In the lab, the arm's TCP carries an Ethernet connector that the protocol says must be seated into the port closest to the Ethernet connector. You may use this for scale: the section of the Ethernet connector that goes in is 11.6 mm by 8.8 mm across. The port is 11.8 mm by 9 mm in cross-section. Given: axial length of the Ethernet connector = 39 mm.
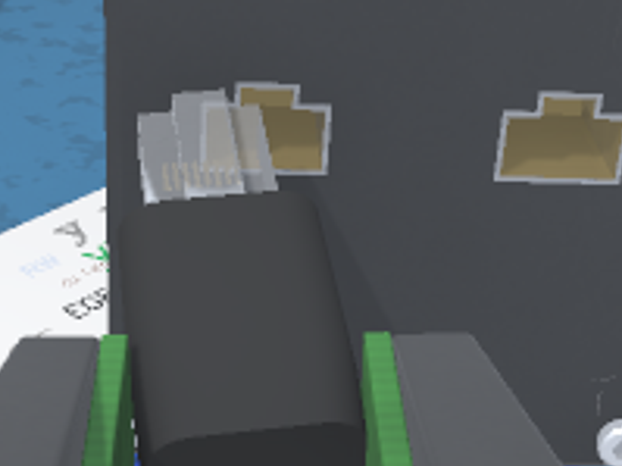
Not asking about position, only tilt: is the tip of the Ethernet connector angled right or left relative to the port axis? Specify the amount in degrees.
Left, 8 degrees
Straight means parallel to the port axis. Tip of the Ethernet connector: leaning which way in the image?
Left
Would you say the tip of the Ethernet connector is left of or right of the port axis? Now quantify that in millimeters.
Left, 6.5 mm
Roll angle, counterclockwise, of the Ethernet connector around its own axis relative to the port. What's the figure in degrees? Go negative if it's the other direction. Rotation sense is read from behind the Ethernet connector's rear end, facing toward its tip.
+3
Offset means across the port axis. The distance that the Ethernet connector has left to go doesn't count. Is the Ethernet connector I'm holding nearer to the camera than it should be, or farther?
It's nearer than it should be.
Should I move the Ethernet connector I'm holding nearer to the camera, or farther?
I should move it farther.
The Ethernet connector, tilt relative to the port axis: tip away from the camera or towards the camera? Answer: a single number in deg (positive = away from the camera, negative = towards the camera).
-16
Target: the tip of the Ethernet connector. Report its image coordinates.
[198, 133]
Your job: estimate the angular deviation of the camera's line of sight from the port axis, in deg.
27 degrees
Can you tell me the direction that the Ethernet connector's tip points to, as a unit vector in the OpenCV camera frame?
[-0.13, -0.69, 0.71]
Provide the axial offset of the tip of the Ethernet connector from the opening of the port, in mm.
5.0 mm
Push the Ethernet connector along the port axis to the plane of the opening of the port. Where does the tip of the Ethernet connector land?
[199, 110]
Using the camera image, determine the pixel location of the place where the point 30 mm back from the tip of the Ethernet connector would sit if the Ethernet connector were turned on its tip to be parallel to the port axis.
[188, 309]
